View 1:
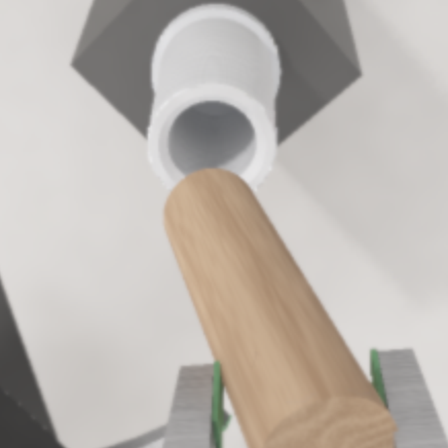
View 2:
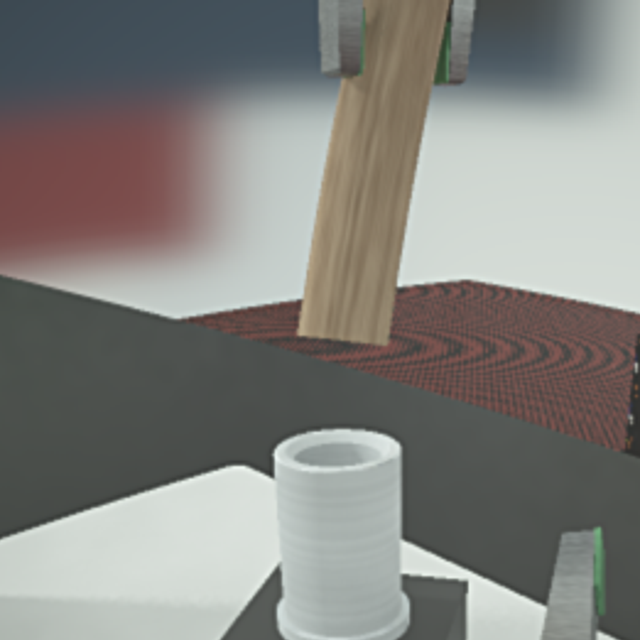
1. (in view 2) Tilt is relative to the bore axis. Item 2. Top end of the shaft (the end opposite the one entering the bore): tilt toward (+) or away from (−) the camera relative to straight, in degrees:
-12°
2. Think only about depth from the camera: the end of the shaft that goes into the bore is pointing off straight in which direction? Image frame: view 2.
Toward the camera
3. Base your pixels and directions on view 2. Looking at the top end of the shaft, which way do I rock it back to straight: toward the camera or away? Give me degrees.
Toward the camera, 12°
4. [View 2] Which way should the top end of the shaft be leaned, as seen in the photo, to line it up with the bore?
Left
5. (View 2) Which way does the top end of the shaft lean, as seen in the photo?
Right
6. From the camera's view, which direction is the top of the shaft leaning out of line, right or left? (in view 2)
Right
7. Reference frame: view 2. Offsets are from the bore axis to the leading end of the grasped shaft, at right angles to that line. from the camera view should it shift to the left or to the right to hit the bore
to the left
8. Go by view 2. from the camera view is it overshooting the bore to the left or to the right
to the right
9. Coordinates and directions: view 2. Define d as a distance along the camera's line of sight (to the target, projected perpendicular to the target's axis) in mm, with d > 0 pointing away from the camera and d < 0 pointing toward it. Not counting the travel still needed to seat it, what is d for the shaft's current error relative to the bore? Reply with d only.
-1.9
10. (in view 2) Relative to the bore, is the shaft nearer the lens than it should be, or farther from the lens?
Nearer
